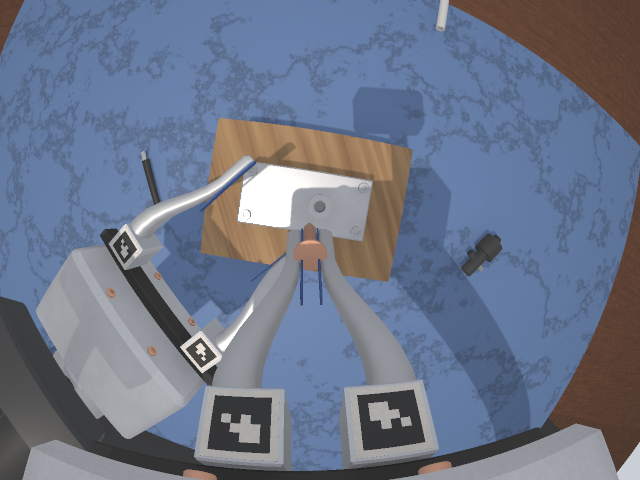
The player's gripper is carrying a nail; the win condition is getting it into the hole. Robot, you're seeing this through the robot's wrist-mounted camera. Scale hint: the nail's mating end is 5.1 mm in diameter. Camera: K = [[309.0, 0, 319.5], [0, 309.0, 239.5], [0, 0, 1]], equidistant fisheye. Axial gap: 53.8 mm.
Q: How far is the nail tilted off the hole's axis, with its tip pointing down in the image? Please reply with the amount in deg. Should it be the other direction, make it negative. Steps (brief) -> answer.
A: Tip at (309, 223)
30 mm back along its center line: (310, 254)
If it were straight, that would be at (309, 233)
The difference has a component of 21.6 px down in the image
At about 2.97 px/mm, that's 21.6 / 2.97 = 7.3 mm
Its tail end leans asin(7.3 / 30) = 14° that way, so its tip points up in the image
Answer: -14
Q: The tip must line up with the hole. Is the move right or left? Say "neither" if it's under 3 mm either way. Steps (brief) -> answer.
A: Tip at (309, 223), hole at (319, 206)
Gap along the axis ≈ 53.8 mm
Pushed straight in, it lands at (309, 213)
Its miss has a component of 10.7 px left
Scale that way ≈ 1.68 px/mm
Offset = 10.7 / 1.68 = 6.4 mm
Answer: right
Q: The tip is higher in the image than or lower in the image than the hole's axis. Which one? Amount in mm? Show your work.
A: Tip at (309, 223), hole at (319, 206)
Gap along the axis ≈ 53.8 mm
Pushed straight in, it lands at (309, 213)
Its miss has a component of 6.7 px down in the image
Scale that way ≈ 1.67 px/mm
Offset = 6.7 / 1.67 = 4.0 mm
Answer: lower, 4.0 mm
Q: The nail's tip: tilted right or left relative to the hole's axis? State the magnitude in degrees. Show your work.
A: Tip at (309, 223)
30 mm back along its center line: (310, 254)
If it were straight, that would be at (309, 233)
The difference has a component of 0.6 px right
At about 3.02 px/mm, that's 0.6 / 3.02 = 0.2 mm
Its tail end leans asin(0.2 / 30) = 0° that way
Answer: 0°
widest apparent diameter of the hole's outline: 11 px
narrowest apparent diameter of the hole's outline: 11 px
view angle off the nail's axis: 20°
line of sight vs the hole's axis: 4°
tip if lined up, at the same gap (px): (324, 213)
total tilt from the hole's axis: 14°
